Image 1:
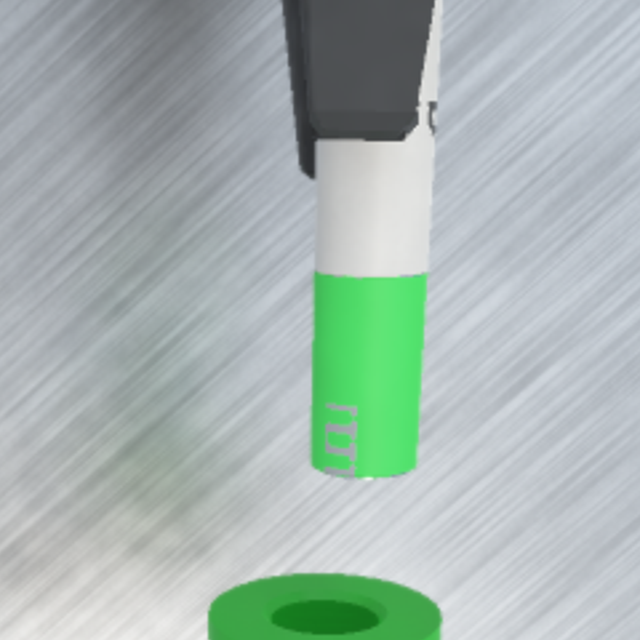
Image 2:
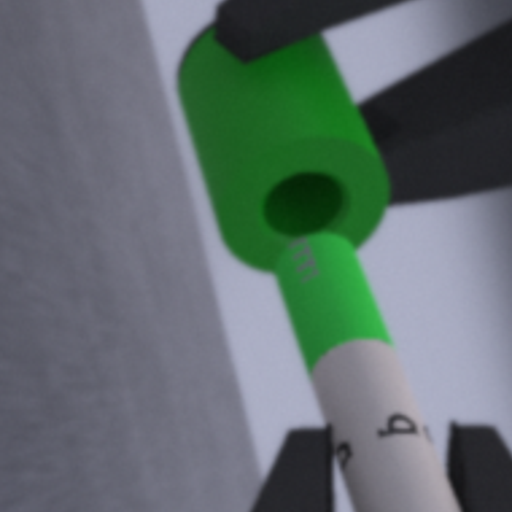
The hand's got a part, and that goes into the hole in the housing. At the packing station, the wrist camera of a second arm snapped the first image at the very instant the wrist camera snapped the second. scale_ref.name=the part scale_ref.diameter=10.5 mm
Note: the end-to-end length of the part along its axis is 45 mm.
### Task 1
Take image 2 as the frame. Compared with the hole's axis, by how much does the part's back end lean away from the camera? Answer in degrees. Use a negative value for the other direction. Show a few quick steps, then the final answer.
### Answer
Tip at [315, 263]
30 mm back along its center line: [382, 446]
If it were straight, that would be at [382, 445]
The difference has a component of 0.2 px away from the camera
At about 5.45 px/mm, that's 0.2 / 5.45 = 0.0 mm
Its back end leans asin(0.0 / 30) = 0° that way
=> 0

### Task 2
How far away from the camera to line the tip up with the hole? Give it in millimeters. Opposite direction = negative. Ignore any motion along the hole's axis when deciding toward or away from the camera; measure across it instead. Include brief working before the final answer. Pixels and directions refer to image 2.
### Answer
Image 2: tip at [315, 263], hole at [304, 209]
Image 1: tip at [363, 466], hole at [324, 611]
Let g be the gap along the axis, d the offset away from image 2's camera, and s the offset to the right in image 2
s ≈ -1.2 mm
In image 2 it looks 6.8 mm out along the axis: 0.67 g + 0.74 d = 6.8
In image 1 it looks 14.4 mm out along the axis: 0.93 g - 0.11 d - 0.34 s = 14.4
Solving: g = 14.6 mm, d = -4.0 mm
=> 4.0

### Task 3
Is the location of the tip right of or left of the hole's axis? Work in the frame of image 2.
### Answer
Left
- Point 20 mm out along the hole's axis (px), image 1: [330, 415]
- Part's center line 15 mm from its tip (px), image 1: [369, 309]
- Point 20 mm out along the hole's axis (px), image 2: [343, 311]
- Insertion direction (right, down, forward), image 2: [-0.24, -0.73, 0.64]
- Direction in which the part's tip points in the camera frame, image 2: [-0.24, -0.73, 0.64]
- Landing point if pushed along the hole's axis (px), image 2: [288, 191]
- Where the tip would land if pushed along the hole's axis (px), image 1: [357, 603]
